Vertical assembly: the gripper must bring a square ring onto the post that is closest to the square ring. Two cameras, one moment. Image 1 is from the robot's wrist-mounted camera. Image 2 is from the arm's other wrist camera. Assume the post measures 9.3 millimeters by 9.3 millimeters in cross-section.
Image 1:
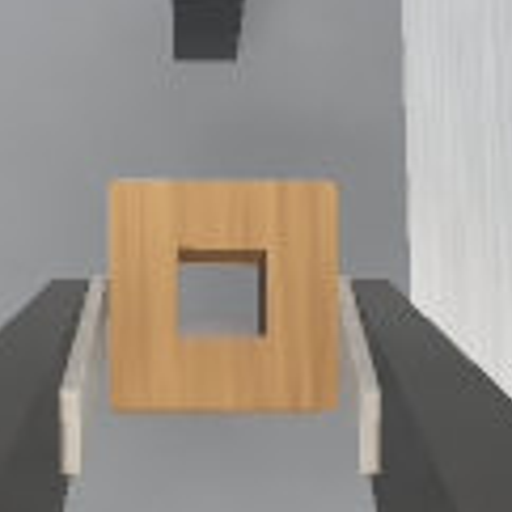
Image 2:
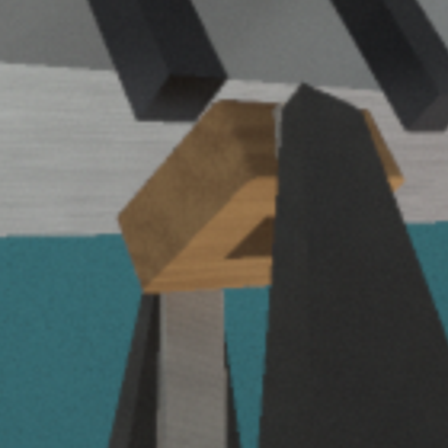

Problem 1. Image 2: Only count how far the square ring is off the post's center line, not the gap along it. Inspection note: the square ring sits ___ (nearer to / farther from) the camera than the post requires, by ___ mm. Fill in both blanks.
Farther from, 3.8 mm
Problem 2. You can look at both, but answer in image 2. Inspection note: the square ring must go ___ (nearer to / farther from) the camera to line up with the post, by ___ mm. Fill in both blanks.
Nearer to, 3.8 mm
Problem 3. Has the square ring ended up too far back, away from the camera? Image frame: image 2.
Yes
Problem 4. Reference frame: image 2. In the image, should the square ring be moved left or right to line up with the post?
Left
